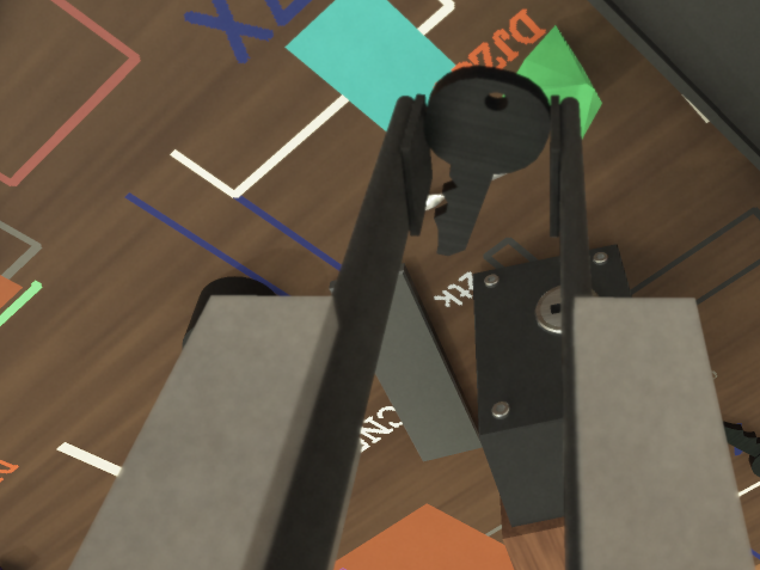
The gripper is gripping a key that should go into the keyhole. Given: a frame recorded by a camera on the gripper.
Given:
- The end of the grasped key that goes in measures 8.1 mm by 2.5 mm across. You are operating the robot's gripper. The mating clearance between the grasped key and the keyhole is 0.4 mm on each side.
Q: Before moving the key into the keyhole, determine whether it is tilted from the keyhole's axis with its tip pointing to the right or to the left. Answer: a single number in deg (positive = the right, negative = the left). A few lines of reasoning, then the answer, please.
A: Tip at [443, 250]
30 mm back along its center line: [478, 148]
If it were straight, that would be at [402, 128]
The difference has a component of 68.9 px to the right
At about 5.58 px/mm, that's 68.9 / 5.58 = 12.3 mm
Its rear end leans asin(12.3 / 30) = 24° that way, so its tip points to the left
Final answer: -24

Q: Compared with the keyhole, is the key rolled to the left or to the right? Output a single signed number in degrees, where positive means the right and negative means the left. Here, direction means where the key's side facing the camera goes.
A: -6

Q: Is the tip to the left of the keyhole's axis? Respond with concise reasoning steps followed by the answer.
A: Tip at [443, 250], keyhole at [567, 306]
Gap along the axis ≈ 41.5 mm
Pushed straight in, it lands at [487, 381]
Its miss has a component of 97.6 px to the left
Scale that way ≈ 4.11 px/mm
Offset = 97.6 / 4.11 = 23.7 mm
Final answer: yes

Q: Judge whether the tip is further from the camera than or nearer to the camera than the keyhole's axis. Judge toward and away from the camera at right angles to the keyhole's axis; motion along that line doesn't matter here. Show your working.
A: Tip at [443, 250], keyhole at [567, 306]
Gap along the axis ≈ 41.5 mm
Pushed straight in, it lands at [487, 381]
Its miss has a component of 49.4 px nearer to the camera
Scale that way ≈ 3.04 px/mm
Offset = 49.4 / 3.04 = 16.2 mm
Final answer: nearer

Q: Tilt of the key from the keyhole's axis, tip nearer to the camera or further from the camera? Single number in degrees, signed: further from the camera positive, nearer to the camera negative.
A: 16

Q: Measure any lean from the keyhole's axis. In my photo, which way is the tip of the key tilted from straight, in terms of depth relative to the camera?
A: Away from the camera

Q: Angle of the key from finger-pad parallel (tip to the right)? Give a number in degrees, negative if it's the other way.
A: -17

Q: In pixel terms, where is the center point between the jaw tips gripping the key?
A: [489, 136]

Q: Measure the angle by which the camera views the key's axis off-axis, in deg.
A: 39°
